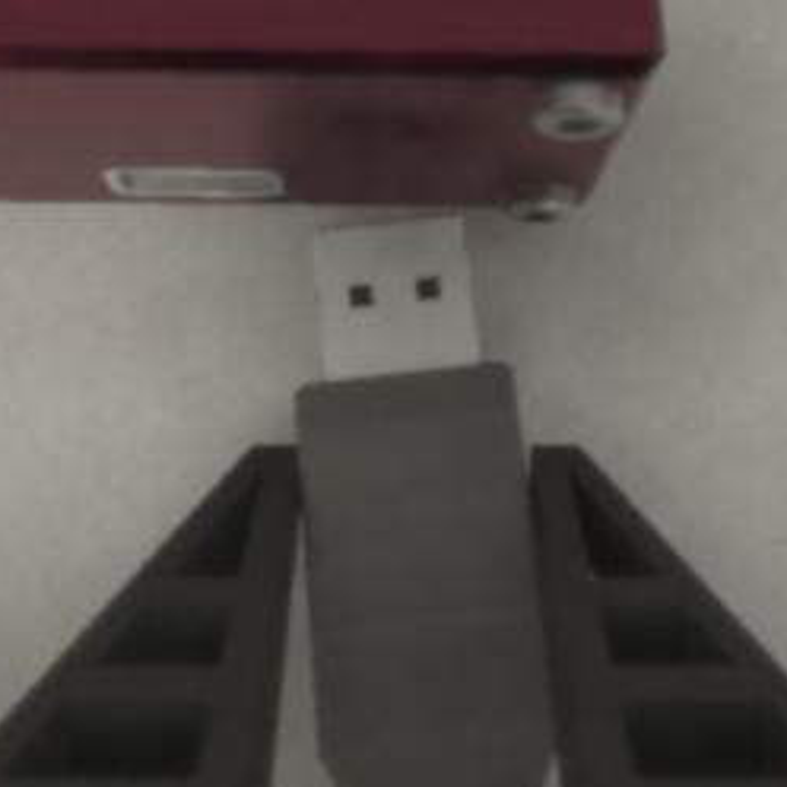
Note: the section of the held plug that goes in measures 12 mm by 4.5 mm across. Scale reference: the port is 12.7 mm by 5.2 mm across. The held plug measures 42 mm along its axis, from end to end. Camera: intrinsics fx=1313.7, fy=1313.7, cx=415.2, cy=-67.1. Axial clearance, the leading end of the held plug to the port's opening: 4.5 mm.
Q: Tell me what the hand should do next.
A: Tilt the held plug's rear end 6° left, pivoting on its tip. Turn it 2° clockwise, as seen from its rear end. Move the held plug 16.2 mm left and 4.0 mm away from the camera. Then guide it straight in.

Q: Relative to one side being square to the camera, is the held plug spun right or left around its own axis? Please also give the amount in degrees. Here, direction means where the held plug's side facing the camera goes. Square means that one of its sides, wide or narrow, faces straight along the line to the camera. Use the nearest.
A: 0°
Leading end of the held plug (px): [387, 228]
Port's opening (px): [195, 182]
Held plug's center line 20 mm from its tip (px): [414, 490]
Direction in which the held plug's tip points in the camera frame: [-0.11, -0.88, 0.45]
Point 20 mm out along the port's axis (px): [175, 431]
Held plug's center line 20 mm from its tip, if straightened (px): [385, 492]
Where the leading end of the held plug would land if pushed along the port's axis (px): [388, 174]
